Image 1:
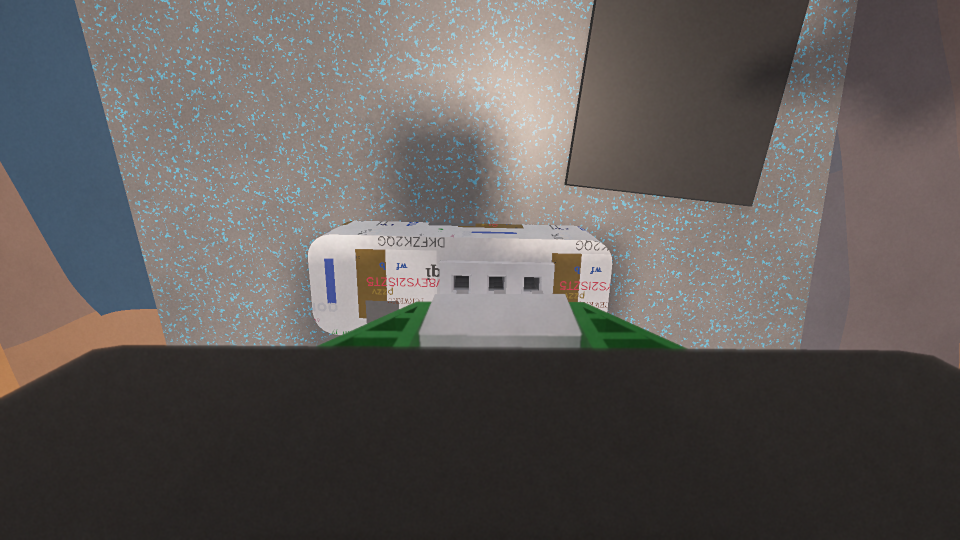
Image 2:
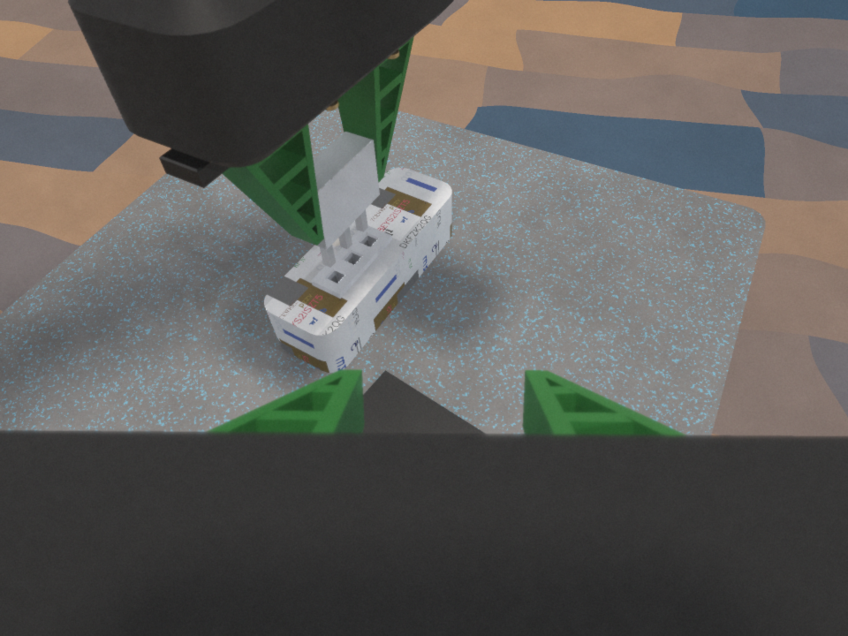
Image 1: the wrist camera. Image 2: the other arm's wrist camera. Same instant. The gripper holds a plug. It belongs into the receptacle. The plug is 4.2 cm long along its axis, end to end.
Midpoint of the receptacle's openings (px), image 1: [496, 284]
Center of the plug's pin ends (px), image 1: [499, 295]
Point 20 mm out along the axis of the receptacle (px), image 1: [498, 305]
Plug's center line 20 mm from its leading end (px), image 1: [499, 320]
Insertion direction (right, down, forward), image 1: [-0.01, -0.27, 0.96]
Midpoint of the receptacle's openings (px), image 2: [352, 257]
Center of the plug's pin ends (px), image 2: [346, 245]
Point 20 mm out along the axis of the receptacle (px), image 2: [345, 223]
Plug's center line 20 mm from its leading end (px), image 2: [339, 208]
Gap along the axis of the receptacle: 7.3 mm
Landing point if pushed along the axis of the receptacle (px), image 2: [348, 257]
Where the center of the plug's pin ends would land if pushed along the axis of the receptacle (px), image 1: [498, 288]

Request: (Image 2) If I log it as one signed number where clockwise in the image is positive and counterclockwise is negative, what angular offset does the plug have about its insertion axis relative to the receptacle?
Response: -2°

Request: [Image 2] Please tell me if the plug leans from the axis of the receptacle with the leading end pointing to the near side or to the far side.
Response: Near side
